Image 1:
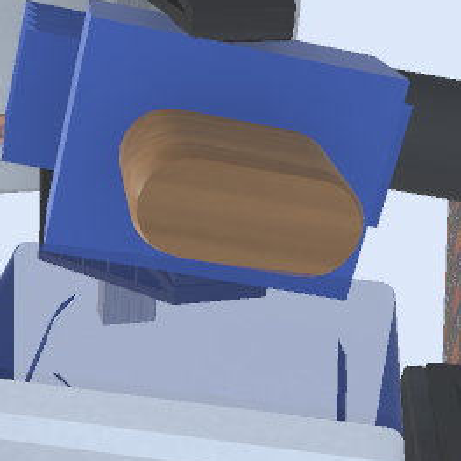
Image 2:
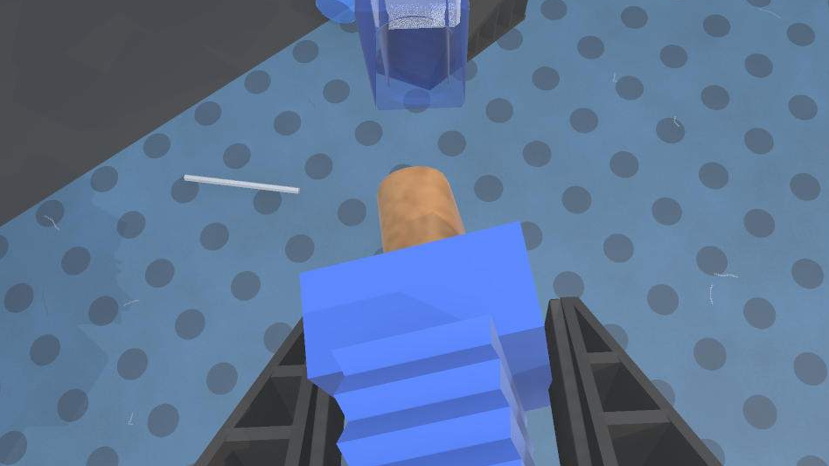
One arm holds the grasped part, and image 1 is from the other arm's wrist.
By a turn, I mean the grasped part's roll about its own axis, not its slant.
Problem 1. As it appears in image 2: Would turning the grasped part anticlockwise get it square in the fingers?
No

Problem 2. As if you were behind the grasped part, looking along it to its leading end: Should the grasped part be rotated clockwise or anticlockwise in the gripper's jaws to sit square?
Clockwise

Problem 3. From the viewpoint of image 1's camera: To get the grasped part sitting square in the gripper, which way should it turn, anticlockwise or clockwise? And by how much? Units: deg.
10.3° anticlockwise

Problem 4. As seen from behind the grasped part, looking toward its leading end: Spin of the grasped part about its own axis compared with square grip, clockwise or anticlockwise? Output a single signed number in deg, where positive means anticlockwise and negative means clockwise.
+10.3
